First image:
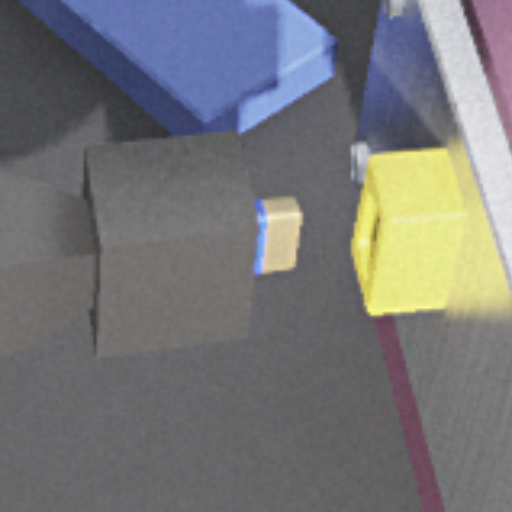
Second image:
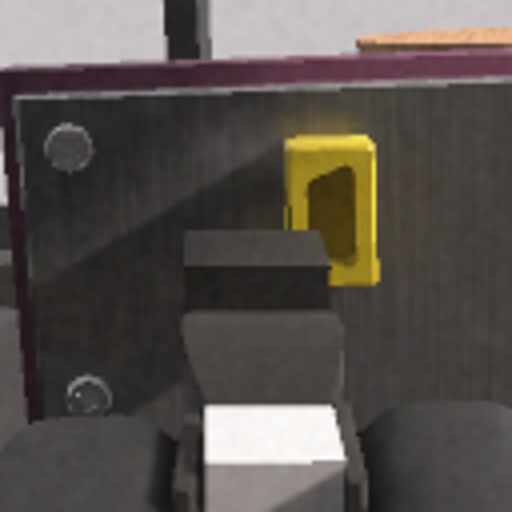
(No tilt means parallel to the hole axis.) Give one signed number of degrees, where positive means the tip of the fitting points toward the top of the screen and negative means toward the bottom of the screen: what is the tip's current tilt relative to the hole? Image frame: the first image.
2

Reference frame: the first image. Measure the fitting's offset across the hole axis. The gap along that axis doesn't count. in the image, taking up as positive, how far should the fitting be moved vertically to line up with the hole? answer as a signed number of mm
-1.3 mm

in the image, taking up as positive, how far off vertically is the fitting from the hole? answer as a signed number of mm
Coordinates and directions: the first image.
+1.3 mm

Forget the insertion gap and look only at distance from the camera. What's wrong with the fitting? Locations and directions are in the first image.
Too far from the camera.

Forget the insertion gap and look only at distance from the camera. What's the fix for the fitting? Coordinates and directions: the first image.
Move it toward the camera.
